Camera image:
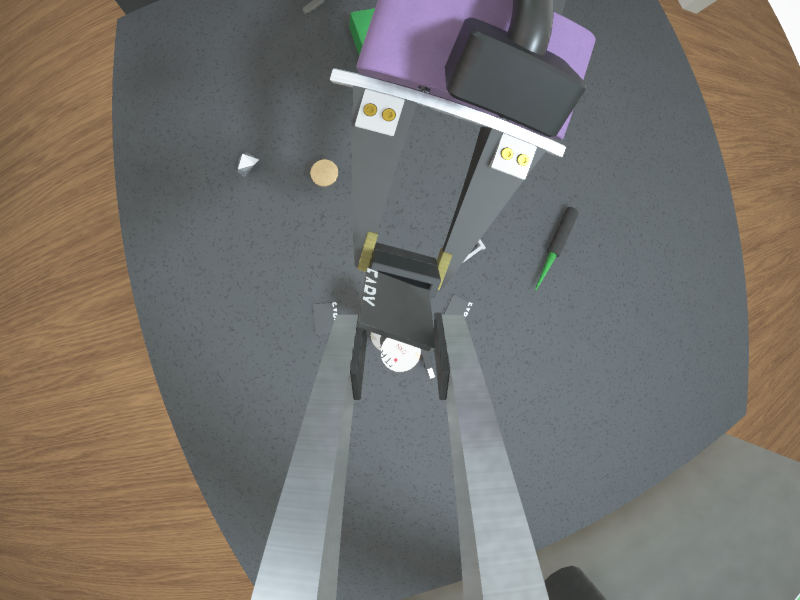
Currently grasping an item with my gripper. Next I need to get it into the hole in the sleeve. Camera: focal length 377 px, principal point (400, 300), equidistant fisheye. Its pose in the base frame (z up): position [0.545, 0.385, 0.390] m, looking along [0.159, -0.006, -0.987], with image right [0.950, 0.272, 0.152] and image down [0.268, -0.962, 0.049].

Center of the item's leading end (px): (397, 282)
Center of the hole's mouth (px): (404, 281)
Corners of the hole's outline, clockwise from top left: (378, 271), (431, 284), (429, 290), (376, 277)
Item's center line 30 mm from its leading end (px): (397, 334)
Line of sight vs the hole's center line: 29.1°
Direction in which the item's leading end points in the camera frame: [0.00, -0.55, 0.84]
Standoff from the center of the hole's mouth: 31.9 mm
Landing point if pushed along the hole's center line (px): (396, 246)
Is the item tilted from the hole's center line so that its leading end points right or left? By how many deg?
Right, 1.1°
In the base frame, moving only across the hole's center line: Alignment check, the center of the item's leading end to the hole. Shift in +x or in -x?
+x
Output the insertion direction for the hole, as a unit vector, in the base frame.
[-0.02, 0.50, -0.87]
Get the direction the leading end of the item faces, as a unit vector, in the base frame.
[-0.01, 0.52, -0.85]
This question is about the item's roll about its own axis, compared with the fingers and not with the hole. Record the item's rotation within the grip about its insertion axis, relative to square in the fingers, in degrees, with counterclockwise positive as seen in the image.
-23.7°
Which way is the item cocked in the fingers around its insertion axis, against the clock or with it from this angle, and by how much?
With the clock, 23.7°
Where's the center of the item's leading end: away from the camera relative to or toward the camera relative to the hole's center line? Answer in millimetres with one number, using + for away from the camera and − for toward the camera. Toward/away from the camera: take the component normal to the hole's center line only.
-17.5
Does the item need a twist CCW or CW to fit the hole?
It needs a 7.1° twist CCW.
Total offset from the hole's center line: 17.7 mm
